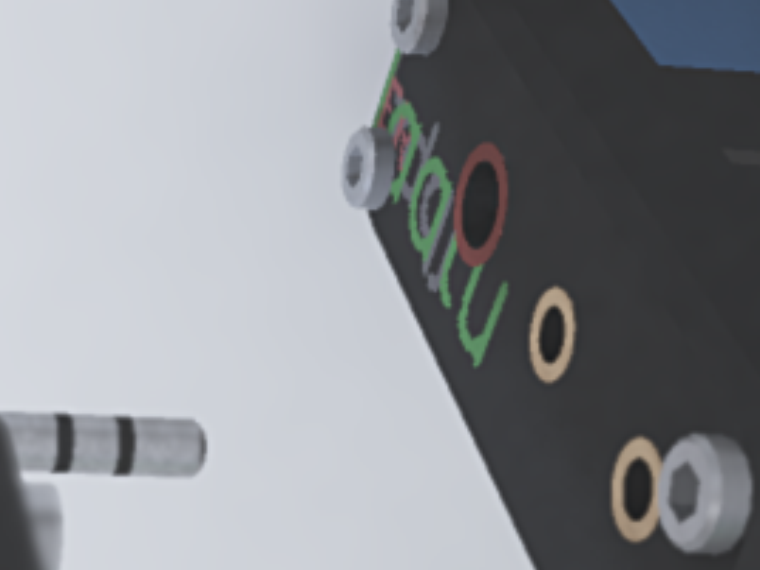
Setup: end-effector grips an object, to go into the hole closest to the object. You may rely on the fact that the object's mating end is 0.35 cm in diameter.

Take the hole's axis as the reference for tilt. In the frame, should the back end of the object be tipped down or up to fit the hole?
up
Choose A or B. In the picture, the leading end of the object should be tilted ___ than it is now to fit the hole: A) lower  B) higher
A
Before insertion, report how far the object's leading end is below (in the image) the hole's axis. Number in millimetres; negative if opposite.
-0.6
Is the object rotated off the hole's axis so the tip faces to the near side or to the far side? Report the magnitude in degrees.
Near side, 1°
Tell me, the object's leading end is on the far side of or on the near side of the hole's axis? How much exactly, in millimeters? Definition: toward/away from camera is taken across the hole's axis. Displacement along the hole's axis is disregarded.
Far side, 0.1 mm
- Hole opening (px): (638, 489)
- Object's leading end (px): (200, 449)
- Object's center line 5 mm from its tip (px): (114, 445)
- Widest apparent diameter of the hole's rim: 65 px
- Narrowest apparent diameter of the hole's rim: 32 px
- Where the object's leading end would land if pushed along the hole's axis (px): (638, 479)
